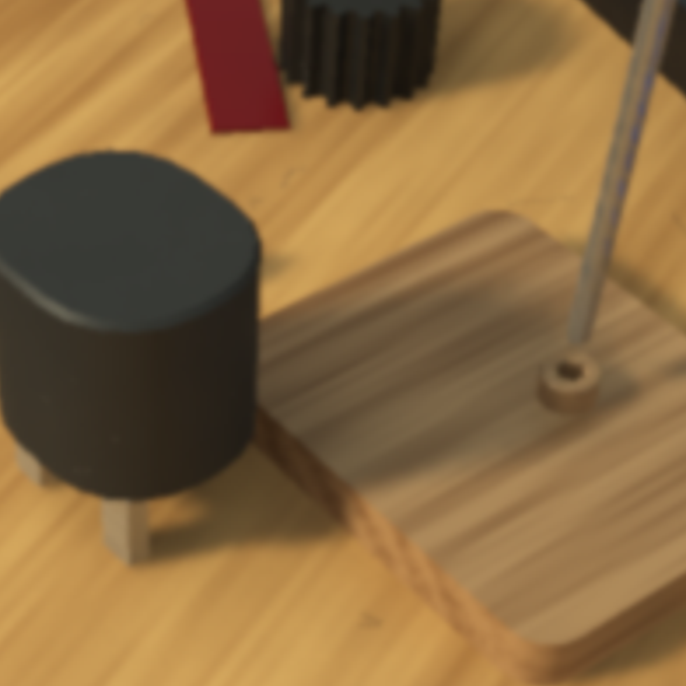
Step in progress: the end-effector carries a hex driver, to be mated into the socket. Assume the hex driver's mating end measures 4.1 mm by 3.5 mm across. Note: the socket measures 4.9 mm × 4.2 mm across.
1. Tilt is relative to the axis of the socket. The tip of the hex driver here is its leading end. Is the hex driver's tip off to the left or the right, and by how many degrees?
The left, 2°
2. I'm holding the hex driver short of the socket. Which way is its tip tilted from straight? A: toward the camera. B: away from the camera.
A
